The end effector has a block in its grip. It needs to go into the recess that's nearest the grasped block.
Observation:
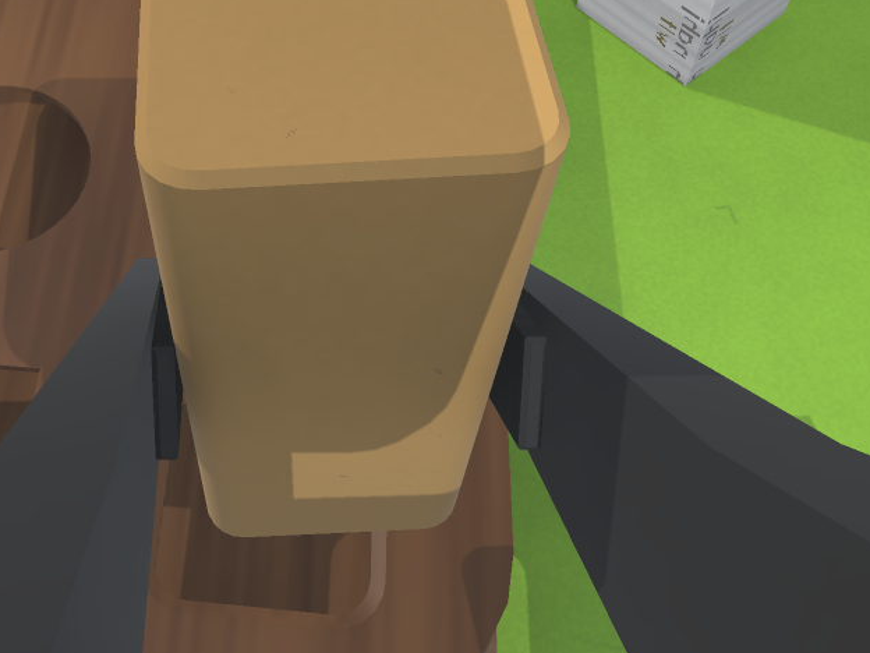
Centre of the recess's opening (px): x=268, y=496
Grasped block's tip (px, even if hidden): x=323, y=419
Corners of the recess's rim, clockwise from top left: x=178, y=388, x=375, y=406, x=370, y=617, x=149, y=595
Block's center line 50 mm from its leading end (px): x=334, y=99
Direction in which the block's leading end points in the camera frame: [0.05, 0.61, 0.79]
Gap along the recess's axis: 26.5 mm
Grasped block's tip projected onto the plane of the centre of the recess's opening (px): x=312, y=490
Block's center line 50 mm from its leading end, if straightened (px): x=366, y=154
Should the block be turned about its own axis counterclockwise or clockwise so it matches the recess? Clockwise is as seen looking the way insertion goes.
Clockwise
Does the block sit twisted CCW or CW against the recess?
It sits twisted 7° CCW.
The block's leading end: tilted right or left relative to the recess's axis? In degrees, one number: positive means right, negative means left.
+3
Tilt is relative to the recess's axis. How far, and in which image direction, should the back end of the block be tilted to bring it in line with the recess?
3° to the right
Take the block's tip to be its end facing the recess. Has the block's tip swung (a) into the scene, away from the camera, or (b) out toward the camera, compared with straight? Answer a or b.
b
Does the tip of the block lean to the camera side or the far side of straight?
It leans to the camera side, by 5°.
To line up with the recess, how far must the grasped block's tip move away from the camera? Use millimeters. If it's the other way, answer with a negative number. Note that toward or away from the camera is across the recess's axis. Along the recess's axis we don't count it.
-1.4
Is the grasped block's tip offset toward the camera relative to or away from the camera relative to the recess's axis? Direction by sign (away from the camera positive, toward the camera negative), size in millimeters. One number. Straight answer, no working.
+1.4
